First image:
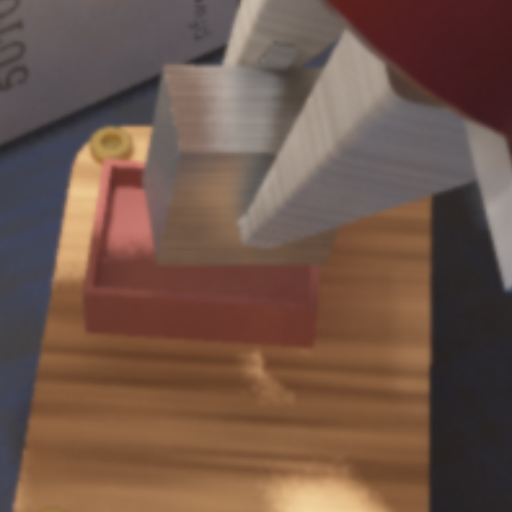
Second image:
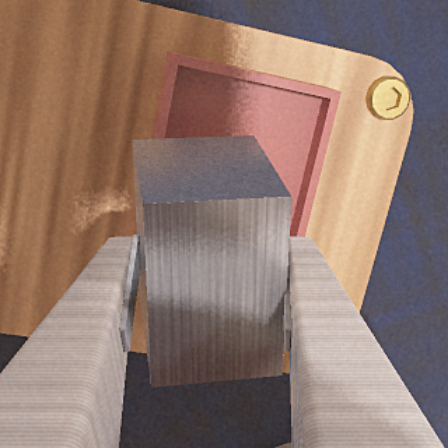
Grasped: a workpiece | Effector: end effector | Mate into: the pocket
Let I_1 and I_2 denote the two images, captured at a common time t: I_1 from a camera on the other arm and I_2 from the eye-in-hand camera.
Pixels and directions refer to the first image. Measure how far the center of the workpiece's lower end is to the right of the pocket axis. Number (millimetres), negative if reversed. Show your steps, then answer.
Leading end at [233, 221], pocket at [206, 231]
Gap along the axis ≈ 9.4 mm
Pushed straight in, it lands at [232, 265]
Its miss has a component of 26.1 px to the right
Scale that way ≈ 7.15 px/mm
Offset = 26.1 / 7.15 = 3.7 mm
Answer: 3.7

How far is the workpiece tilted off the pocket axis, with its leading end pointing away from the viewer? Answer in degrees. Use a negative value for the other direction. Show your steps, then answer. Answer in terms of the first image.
If it were straight, the workpiece would be seen about 40° from end-on
It's seen about 44° from end-on
Its rear end leans 44 - 40 = 4° away from the viewer, so its leading end points toward the viewer
Answer: -4

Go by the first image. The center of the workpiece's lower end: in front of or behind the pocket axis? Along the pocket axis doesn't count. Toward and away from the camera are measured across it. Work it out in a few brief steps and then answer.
The first image: leading end at [233, 221], pocket at [206, 231]
The second image: leading end at [194, 220], pocket at [233, 184]
Let g be the gap along the axis, d the offset away from the first image's camera, and s the offset to the right in the first image
s ≈ 3.7 mm
In the first image it looks 1.3 mm out along the axis: 0.64 g + 0.77 d - 0.01 s = 1.3
In the second image it looks -7.0 mm across the axis (right is positive): 0.75 d - 0.66 s = -7.0
Solving: g = 9.4 mm, d = -6.1 mm
Answer: In front

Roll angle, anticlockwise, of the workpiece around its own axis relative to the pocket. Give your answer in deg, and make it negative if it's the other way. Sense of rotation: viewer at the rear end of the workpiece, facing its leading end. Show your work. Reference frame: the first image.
Across its leading end, its midline runs from [149, 221] to [315, 221]
Matched to the pocket, that would run from [149, 206] to [317, 235]
So it's rolled about 13° anticlockwise
Answer: 13
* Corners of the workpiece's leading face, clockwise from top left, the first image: [142, 179], [305, 180], [326, 264], [156, 265]
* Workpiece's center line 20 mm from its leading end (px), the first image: [261, 113]
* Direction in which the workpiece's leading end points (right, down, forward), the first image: [-0.17, 0.63, 0.76]
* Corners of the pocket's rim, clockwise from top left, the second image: [178, 64], [330, 98], [282, 291], [139, 267]
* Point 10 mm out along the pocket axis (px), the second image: [243, 200]
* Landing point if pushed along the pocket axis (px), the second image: [189, 204]

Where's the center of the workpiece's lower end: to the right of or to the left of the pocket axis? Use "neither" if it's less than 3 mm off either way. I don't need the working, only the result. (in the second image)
Left

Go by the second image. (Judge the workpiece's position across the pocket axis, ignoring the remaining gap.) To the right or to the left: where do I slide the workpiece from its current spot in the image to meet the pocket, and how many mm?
To the right, 6.6 mm
